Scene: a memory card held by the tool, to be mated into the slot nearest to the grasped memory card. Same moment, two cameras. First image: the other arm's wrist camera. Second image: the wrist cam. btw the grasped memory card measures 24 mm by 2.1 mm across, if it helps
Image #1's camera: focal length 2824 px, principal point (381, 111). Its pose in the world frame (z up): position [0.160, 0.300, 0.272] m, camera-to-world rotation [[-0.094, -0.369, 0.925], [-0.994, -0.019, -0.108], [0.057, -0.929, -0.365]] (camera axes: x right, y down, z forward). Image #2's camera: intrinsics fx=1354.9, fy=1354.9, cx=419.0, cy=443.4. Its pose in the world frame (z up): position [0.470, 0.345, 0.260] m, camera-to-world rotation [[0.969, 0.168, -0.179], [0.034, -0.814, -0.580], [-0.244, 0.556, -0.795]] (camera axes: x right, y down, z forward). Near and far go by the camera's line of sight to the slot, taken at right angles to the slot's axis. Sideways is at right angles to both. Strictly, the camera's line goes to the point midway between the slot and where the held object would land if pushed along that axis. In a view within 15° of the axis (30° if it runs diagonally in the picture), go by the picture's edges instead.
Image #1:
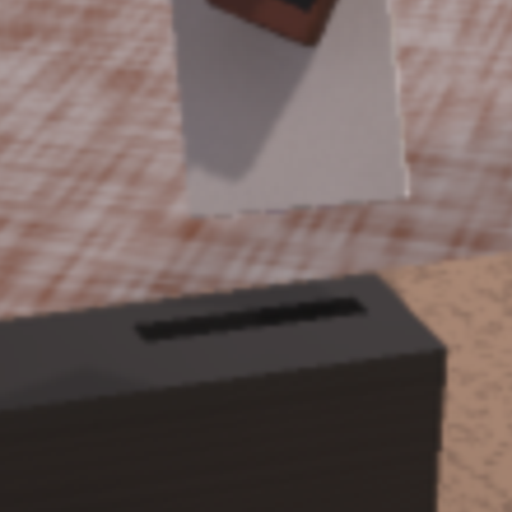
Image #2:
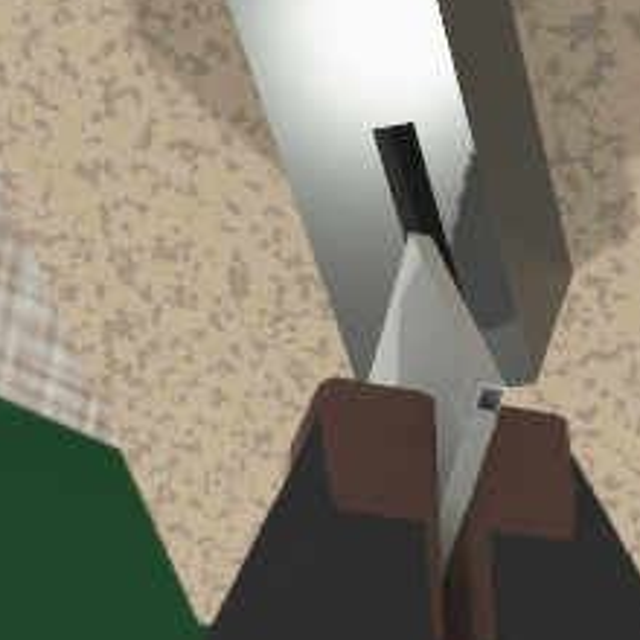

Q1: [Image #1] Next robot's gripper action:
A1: Swing the memory card's back end 8 deg right and 23 deg to the near side, pivoting on its leading end. Turn it 31 deg counterclockwise, as seen from its back end. Shift the memory card 5 mm left. Then push it straight in.
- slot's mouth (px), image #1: (251, 319)
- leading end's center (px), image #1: (299, 209)
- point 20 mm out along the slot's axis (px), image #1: (258, 152)
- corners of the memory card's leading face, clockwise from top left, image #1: (189, 219), (193, 218), (409, 199), (406, 199)
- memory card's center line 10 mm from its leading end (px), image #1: (291, 118)
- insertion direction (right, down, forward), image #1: [-0.06, 0.93, 0.37]
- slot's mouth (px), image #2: (426, 244)
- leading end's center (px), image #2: (388, 346)
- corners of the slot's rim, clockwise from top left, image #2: (371, 129), (413, 121), (477, 350), (438, 355)
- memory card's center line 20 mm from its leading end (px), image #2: (423, 445)
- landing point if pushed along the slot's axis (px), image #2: (421, 283)
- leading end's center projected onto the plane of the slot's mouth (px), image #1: (293, 321)
